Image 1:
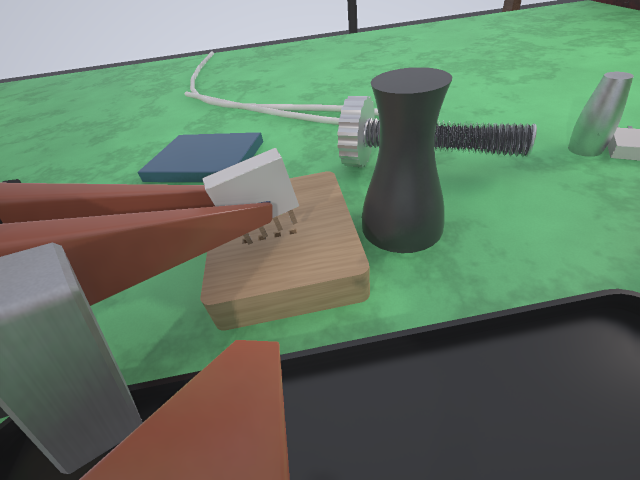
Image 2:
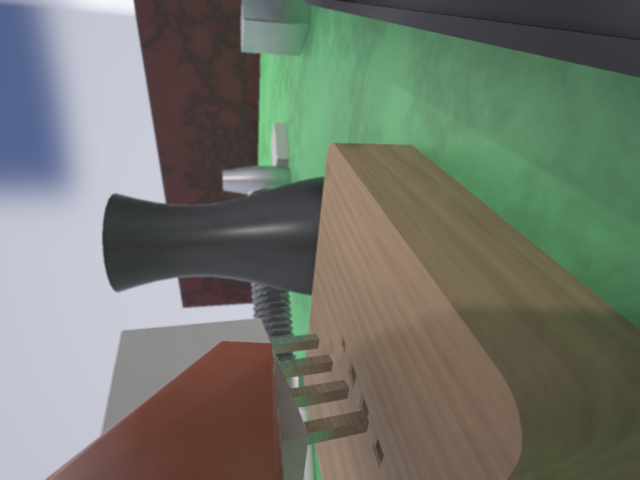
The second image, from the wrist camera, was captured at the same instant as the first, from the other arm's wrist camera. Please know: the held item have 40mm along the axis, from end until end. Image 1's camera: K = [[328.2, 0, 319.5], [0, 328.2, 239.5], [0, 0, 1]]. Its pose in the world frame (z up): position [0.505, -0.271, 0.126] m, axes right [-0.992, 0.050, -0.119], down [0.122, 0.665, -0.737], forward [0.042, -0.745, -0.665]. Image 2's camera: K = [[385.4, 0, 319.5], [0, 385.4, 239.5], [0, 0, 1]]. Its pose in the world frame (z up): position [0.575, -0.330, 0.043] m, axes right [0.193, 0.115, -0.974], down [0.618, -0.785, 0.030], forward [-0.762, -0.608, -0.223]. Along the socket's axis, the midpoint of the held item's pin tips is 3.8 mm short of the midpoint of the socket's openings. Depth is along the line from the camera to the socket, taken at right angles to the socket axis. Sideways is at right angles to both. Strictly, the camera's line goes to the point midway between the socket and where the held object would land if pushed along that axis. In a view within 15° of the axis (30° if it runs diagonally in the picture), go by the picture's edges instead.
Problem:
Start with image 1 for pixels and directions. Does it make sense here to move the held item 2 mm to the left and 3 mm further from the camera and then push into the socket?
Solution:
No. Tilt the held item's rear end 7 deg to the right and 4 deg further from the camera, pivoting on its leading end. Twist it 12 deg clockwise, as seen from its rear end. Then make that move, and slide it straight in.

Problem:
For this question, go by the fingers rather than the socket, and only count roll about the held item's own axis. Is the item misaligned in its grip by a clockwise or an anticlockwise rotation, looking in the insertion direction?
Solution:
Clockwise

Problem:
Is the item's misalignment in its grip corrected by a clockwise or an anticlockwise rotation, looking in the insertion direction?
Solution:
Anticlockwise
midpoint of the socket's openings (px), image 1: (269, 235)
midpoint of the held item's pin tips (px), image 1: (272, 232)
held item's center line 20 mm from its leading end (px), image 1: (258, 202)
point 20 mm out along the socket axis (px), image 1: (260, 204)
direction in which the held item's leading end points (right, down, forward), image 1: [0.22, 0.65, 0.73]
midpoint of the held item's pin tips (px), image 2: (337, 375)
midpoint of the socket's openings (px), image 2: (357, 390)
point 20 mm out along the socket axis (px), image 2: (255, 403)
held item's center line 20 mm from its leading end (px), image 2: (234, 391)
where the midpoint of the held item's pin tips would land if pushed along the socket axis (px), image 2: (356, 373)
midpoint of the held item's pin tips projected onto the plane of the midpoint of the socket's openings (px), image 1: (274, 238)

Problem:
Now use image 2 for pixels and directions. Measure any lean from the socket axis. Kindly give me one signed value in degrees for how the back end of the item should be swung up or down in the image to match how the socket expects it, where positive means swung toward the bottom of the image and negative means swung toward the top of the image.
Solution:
-2°
